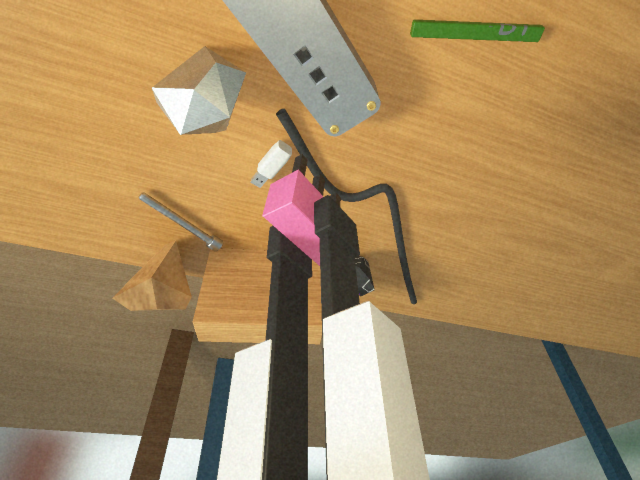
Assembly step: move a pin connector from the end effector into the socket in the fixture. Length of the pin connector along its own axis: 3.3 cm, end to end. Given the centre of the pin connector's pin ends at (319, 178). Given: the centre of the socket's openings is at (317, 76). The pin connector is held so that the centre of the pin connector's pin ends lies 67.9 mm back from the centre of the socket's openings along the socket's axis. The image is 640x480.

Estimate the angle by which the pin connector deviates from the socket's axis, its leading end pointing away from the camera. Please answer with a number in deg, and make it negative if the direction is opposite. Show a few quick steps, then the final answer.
If it were straight, the pin connector would be seen about 38° from end-on
It's seen about 41° from end-on
Its tail end leans 41 - 38 = 3° away from the camera, so its leading end points towards the camera
So: -3
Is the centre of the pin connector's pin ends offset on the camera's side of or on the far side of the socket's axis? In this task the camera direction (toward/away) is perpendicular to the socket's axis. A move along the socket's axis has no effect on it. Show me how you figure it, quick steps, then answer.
Leading end at (319, 178), socket at (317, 76)
Gap along the axis ≈ 67.9 mm
Pushed straight in, it lands at (316, 101)
Its miss has a component of 25.0 px away from the camera
Scale that way ≈ 1.86 px/mm
Offset = 25.0 / 1.86 = 13.4 mm
So: Far side
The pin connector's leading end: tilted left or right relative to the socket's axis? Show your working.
Leading end at (319, 178)
30 mm back along its center line: (311, 233)
If it were straight, that would be at (320, 230)
The difference has a component of 9.6 px left
At about 2.77 px/mm, that's 9.6 / 2.77 = 3.5 mm
Its tail end leans asin(3.5 / 30) = 7° that way, so its leading end points right
So: Right
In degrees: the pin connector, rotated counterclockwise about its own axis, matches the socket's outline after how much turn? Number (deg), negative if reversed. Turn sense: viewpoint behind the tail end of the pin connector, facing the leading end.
0
